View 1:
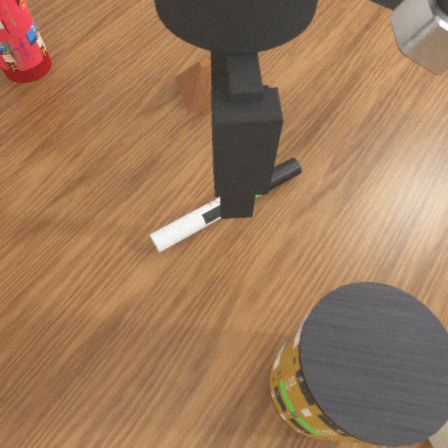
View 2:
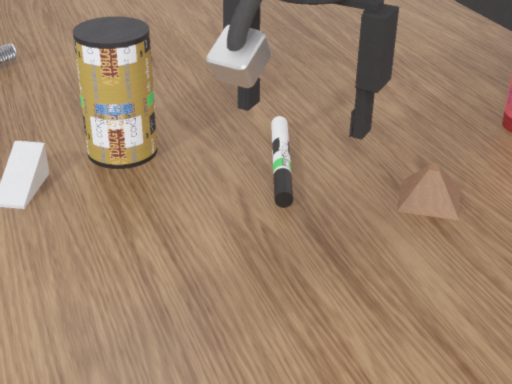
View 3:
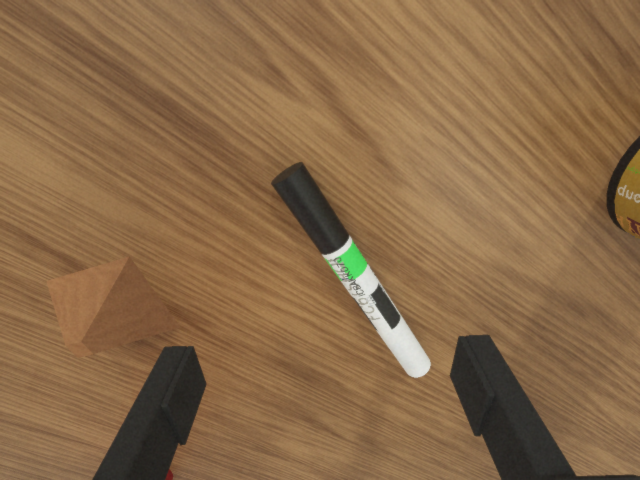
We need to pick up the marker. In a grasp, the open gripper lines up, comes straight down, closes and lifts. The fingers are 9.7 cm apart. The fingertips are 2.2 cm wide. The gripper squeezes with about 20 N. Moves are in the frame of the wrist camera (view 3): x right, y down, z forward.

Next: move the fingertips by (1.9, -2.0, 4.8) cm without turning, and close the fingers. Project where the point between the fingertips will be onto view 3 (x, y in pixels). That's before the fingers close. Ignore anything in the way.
(359, 289)

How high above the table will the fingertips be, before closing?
0.4 cm

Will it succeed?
Yes
